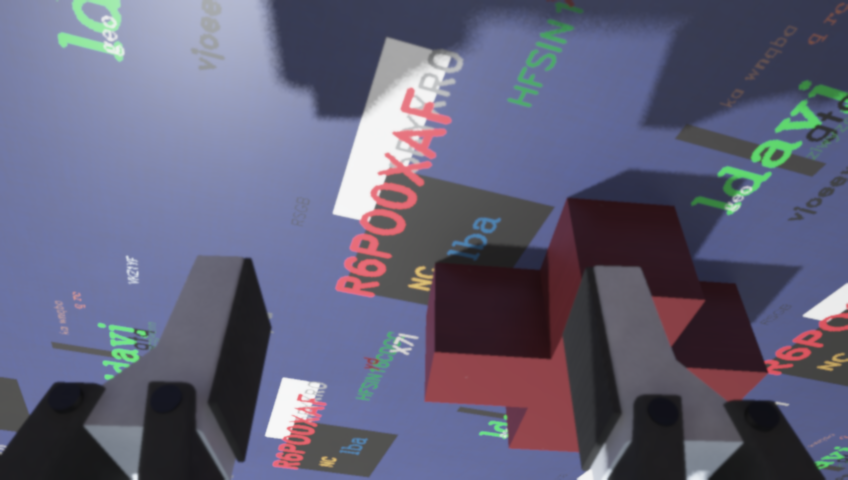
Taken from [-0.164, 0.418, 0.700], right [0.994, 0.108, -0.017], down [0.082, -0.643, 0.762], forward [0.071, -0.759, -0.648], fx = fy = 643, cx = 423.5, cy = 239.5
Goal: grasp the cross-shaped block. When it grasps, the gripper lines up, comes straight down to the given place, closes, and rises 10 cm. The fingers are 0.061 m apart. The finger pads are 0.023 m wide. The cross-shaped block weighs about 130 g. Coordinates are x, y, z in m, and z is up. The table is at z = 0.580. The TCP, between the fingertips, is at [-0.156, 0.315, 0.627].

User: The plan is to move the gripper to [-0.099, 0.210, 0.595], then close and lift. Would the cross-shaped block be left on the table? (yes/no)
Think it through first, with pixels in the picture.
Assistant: Open fingertips: [463, 403] and [633, 407]
Their height above the table: 0.015 m
Way in: clear.
The fingers overlap it by 0.016 m from their tips.
Width at the pads: 0.030 m
Once gripped, the pads press on it head-on.
Weight: about 130 g
Center of mass: [581, 342], 0.042 m horizontally from the middle of where it's gripped
The pads can hold that.
Answer: no
